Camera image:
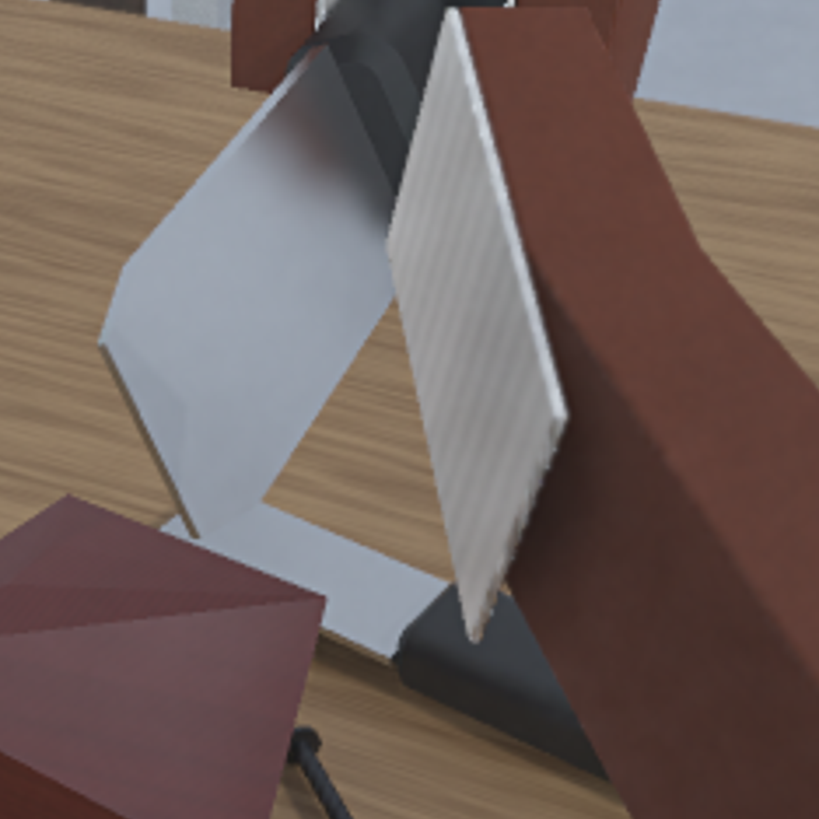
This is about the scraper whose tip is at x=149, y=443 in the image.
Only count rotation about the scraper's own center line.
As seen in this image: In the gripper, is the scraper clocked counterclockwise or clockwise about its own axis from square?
Counterclockwise
